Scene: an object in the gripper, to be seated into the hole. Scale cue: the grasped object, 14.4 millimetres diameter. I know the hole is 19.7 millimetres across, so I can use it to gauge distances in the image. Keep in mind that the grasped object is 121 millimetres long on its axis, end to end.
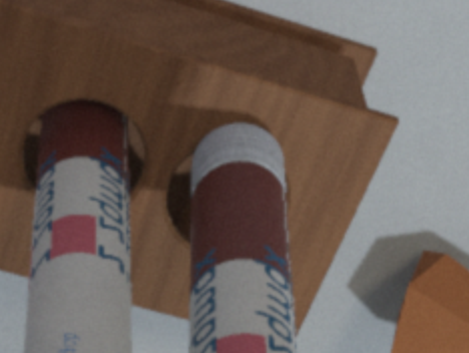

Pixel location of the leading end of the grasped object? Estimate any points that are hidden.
[237, 163]
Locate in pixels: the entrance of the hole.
[226, 201]
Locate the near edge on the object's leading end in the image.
[233, 126]
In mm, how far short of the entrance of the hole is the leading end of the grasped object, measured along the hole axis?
2.3 mm
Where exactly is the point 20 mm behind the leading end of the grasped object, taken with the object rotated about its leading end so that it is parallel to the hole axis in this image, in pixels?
[246, 228]
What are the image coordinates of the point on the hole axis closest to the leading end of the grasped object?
[226, 208]
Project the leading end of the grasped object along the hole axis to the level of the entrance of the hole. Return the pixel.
[236, 156]
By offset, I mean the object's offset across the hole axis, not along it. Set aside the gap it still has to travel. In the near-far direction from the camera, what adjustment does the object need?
Move it farther from the camera.
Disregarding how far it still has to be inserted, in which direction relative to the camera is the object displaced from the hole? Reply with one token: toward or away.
toward
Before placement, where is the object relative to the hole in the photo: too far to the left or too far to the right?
It's too far to the right.
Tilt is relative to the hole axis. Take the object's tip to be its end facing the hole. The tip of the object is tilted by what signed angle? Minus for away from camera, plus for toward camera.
+2°
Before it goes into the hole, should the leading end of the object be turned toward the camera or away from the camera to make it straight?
away
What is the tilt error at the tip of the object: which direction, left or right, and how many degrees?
Right, 3°
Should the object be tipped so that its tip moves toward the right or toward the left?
Its tip should move toward the left.
